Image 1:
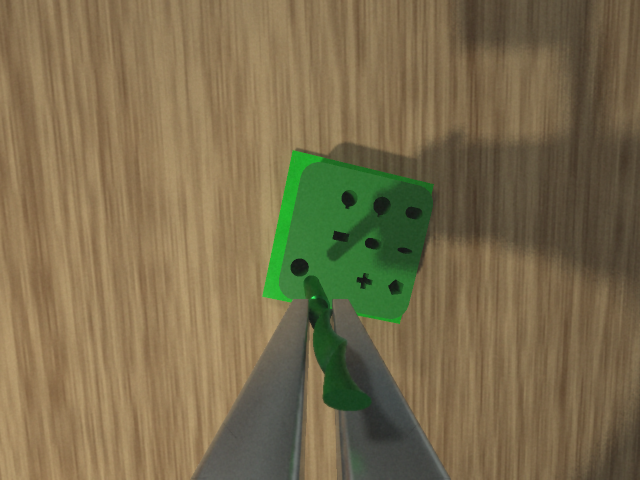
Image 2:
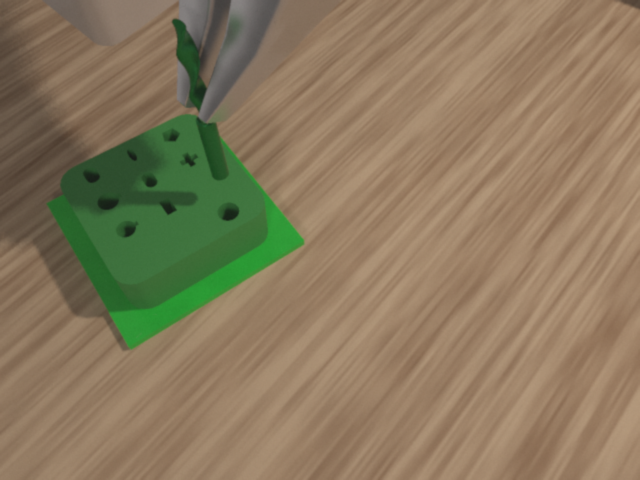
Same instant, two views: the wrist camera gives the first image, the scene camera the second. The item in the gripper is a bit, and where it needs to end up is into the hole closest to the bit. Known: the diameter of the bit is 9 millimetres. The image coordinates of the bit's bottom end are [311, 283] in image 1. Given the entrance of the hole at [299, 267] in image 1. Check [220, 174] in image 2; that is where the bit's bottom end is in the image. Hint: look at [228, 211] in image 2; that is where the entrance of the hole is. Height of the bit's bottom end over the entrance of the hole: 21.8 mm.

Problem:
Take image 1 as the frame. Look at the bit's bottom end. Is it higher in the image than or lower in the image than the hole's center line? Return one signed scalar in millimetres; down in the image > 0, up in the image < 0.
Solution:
+5
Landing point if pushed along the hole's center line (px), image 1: [310, 275]
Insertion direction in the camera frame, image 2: [-0.01, 0.50, 0.87]
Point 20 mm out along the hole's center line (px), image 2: [223, 190]
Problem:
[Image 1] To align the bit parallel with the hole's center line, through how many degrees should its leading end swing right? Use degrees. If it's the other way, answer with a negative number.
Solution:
+3.2
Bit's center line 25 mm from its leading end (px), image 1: [315, 295]
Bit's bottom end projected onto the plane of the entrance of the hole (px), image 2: [225, 198]
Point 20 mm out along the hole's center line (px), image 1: [298, 273]
